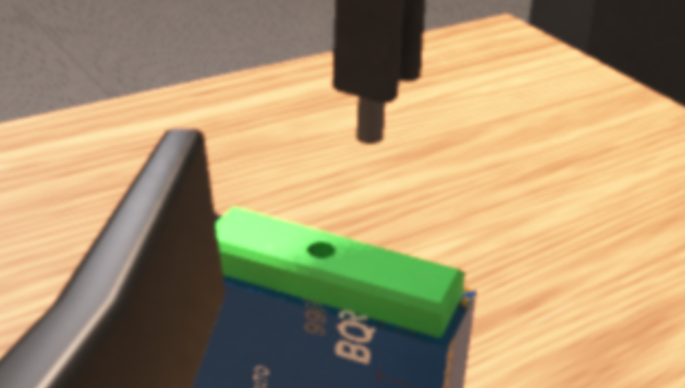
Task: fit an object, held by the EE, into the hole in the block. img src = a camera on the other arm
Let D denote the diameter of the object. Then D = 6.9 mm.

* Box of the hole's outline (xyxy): [306, 241, 335, 258]
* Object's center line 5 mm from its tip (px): (370, 118)
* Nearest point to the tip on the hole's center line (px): (331, 134)
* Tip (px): (369, 137)
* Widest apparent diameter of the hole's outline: 29 px
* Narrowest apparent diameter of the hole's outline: 17 px
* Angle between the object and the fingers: 0°
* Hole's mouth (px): (321, 249)
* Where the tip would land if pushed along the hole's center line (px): (358, 251)
